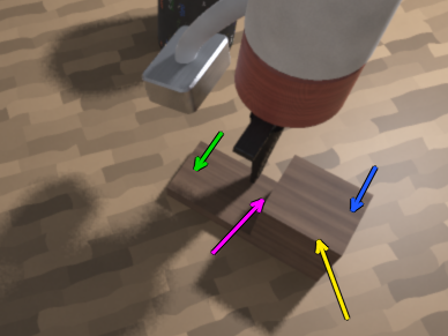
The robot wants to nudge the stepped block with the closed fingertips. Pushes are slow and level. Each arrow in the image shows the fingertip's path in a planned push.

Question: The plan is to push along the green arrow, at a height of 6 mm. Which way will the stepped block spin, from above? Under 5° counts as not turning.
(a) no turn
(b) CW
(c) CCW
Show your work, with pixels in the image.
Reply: The push goes from [221, 133] to [196, 168].
In the image, it goes mostly down.
The center of mass is at [287, 212]. Projected to the push's height, it's at [281, 222].
The push's line passes left of the center of mass.
Pushing down, left of the center of mass, turns it counterclockwise.
Answer: c
